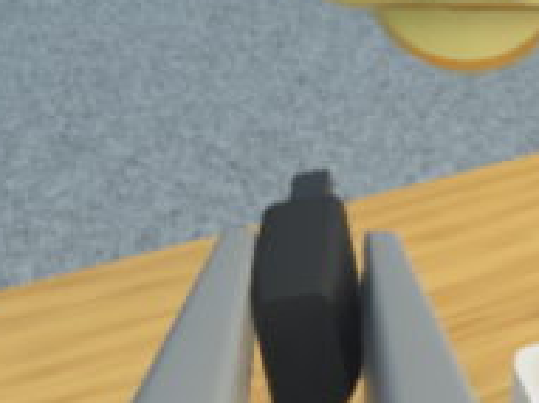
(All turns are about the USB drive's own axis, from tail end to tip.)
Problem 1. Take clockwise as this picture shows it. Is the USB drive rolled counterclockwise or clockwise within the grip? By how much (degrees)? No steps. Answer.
Counterclockwise, 12 deg
